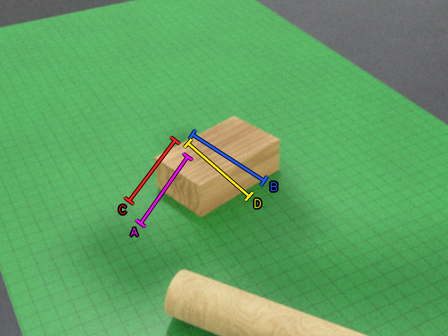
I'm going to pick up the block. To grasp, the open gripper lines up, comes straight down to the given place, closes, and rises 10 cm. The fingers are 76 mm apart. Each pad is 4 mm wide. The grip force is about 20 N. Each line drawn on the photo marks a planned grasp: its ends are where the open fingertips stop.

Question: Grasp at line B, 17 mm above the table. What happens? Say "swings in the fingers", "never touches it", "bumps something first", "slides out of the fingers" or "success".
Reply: success
